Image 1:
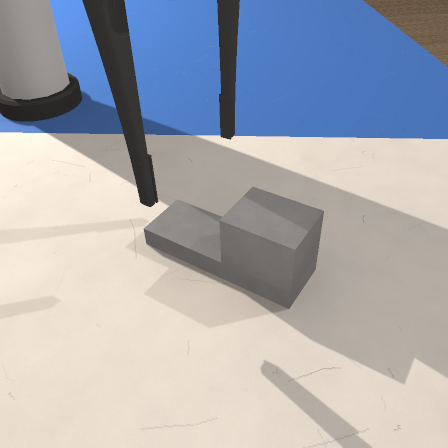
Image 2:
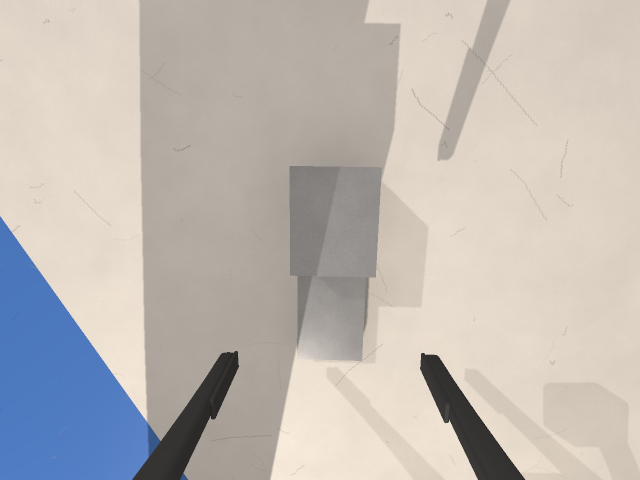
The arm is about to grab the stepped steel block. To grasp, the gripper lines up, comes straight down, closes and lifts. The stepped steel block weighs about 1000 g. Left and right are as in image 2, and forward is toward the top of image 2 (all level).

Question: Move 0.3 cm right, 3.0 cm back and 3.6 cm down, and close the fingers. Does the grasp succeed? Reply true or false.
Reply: false

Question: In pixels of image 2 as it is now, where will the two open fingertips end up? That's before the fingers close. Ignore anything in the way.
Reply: (264, 369) and (405, 371)

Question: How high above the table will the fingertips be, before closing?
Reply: 2.9 cm
